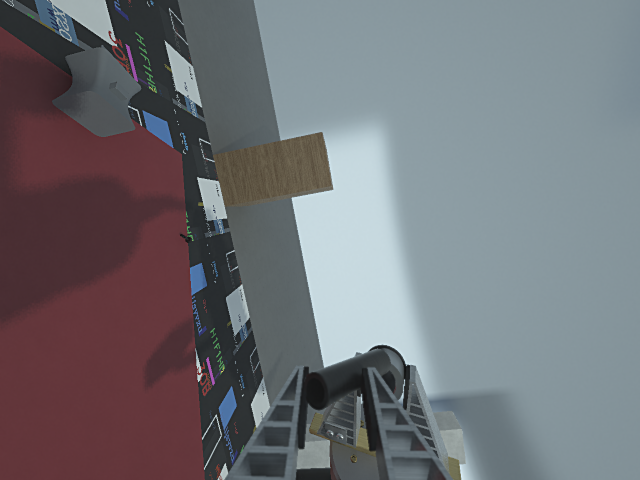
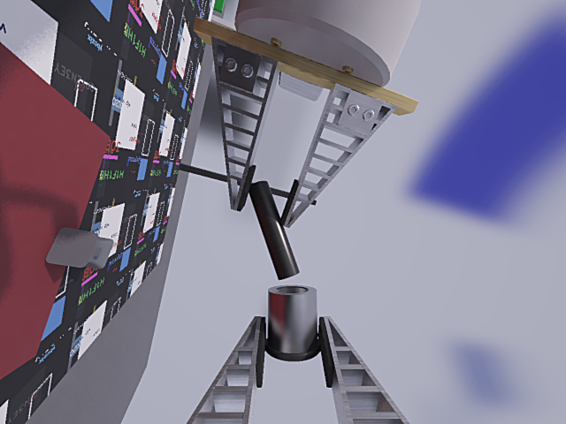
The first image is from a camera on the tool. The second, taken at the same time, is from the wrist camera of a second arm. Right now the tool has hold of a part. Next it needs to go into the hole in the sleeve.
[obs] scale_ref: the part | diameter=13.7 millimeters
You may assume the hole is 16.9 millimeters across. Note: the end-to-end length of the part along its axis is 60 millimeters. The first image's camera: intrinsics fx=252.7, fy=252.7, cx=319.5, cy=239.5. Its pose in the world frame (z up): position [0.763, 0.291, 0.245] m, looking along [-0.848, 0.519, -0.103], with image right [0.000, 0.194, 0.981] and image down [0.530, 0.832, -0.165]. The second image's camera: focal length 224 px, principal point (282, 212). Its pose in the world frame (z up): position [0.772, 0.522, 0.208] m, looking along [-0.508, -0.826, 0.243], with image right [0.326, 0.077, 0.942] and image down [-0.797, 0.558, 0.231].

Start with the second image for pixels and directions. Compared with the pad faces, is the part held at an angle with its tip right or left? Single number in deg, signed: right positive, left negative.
37

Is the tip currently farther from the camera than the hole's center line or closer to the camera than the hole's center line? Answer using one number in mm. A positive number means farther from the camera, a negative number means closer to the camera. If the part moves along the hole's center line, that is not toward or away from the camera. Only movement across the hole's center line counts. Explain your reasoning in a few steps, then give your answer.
The second image: tip at (289, 275), hole at (292, 289)
The first image: tip at (379, 361), hole at (380, 382)
Let g be the gap along the axis, d the offset away from the second image's camera, and s the offset to the right in the second image
s ≈ -1.8 mm
In the second image it looks 7.7 mm out along the axis: 0.98 g + 0.2 d = 7.7
In the first image it looks -10.2 mm out along the axis: 0.36 g - 0.93 d - 0.11 s = -10.2
Solving: g = 5.2 mm, d = 13.2 mm
Answer: 13.2

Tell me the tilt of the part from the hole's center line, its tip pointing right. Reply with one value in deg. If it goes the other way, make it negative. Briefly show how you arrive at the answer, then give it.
Tip at (289, 275)
50 mm back along its center line: (262, 198)
If it were straight, that would be at (288, 194)
The difference has a component of 26.5 px left
At about 1.59 px/mm, that's 26.5 / 1.59 = 16.7 mm
Its tail end leans asin(16.7 / 50) = 20° that way, so its tip points right
Answer: 20
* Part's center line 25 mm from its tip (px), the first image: (358, 371)
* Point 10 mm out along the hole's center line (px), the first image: (378, 389)
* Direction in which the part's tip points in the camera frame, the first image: [0.61, 0.17, 0.77]
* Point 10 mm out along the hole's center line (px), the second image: (292, 270)
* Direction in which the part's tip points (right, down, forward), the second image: [0.33, 0.93, -0.14]
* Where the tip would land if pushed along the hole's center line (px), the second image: (289, 284)
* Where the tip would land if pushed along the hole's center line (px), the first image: (380, 358)
